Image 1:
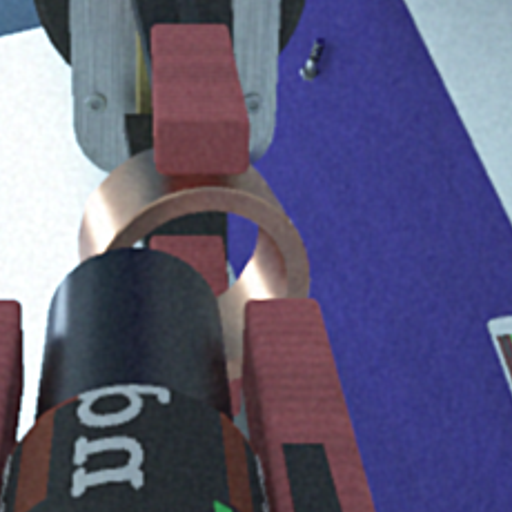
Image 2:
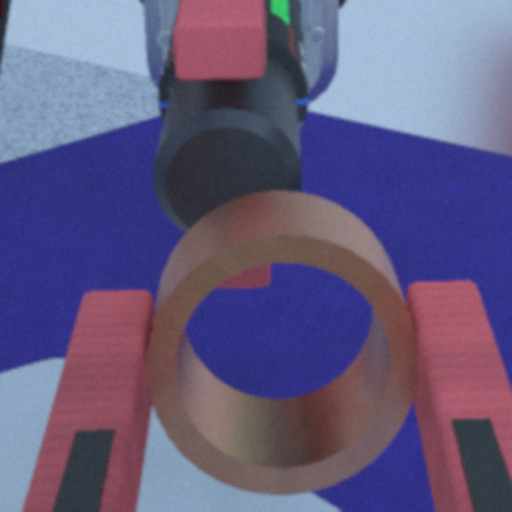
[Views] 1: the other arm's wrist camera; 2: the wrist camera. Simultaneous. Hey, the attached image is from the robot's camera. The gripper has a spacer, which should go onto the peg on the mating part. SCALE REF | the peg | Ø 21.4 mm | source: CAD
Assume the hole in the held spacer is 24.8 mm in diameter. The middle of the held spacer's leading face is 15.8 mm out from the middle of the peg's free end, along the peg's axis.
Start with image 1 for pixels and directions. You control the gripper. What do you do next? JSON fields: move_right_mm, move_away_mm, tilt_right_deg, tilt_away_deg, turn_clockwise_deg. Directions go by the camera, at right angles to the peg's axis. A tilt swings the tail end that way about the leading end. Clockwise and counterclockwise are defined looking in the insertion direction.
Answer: {"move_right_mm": -9.1, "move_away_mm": -7.4, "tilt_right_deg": 10, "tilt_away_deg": -1, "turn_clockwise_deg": 0}
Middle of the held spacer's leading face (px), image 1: (201, 291)
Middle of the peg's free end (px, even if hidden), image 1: (133, 314)
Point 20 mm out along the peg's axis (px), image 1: (133, 232)
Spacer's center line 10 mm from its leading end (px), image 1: (186, 255)
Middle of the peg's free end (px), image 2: (227, 184)
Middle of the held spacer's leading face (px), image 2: (278, 307)
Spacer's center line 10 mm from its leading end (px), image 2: (281, 344)
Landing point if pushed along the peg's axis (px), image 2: (277, 242)
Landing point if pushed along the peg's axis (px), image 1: (209, 362)
